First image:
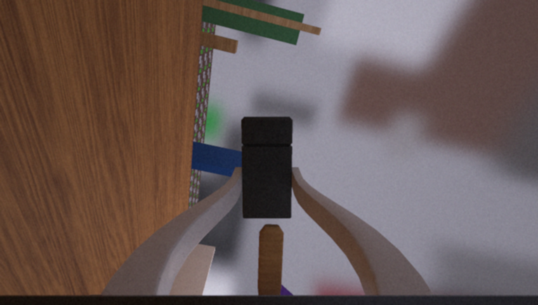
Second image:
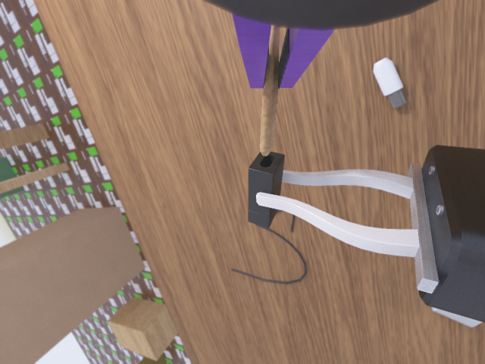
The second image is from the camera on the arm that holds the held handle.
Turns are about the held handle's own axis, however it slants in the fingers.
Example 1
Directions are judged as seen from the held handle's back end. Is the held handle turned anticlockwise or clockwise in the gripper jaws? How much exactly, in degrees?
clockwise, 22.3°
